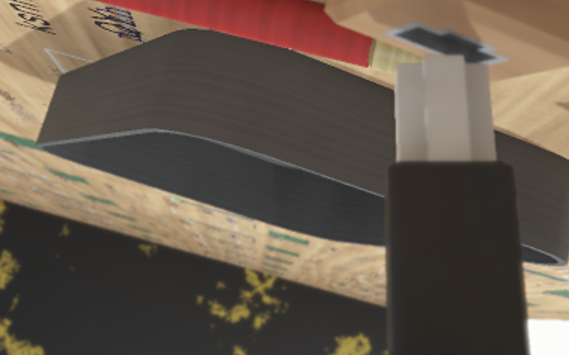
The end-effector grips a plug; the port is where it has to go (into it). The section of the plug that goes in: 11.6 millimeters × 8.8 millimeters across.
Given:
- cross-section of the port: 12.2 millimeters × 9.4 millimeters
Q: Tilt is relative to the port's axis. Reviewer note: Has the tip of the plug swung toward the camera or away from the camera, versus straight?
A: The tip has swung 15° away from the camera.
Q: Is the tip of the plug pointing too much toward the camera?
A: No
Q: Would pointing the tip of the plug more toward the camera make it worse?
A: No
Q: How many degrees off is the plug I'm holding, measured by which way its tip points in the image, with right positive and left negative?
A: -14°
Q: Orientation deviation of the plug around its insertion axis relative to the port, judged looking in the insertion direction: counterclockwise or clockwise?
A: counterclockwise
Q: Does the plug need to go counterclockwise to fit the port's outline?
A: No
